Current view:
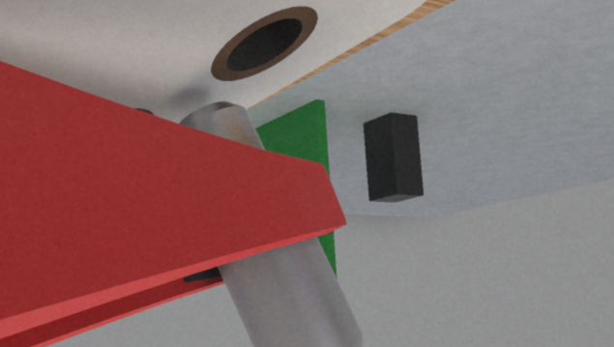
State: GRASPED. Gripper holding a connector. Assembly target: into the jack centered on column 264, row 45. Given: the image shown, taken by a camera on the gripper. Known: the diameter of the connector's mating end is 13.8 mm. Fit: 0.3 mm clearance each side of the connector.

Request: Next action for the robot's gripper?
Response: Swing the connector's rear end 4° to the right and 4° toward the viewer, pivoting on its tip. Shift the connector 14.6 mm to the right and 1.6 mm toward the viewer. Then guide it straight in.
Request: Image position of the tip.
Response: (204,115)
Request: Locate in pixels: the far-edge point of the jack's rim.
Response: (270,60)
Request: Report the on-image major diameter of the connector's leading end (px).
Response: 56 px
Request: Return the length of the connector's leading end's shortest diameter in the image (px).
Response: 16 px
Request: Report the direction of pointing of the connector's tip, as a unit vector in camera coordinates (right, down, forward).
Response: [-0.41, -0.90, 0.14]
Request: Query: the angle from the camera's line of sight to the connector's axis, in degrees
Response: 74°
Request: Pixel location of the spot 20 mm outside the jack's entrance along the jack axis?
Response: (321,145)
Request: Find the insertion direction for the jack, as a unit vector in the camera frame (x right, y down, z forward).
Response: [-0.46, -0.87, 0.21]
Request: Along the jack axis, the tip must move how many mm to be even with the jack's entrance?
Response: 4.9 mm
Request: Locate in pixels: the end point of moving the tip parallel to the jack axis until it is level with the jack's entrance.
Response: (191,91)
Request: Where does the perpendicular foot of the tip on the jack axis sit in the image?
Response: (278,69)
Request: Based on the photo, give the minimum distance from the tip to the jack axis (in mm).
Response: 14.7 mm
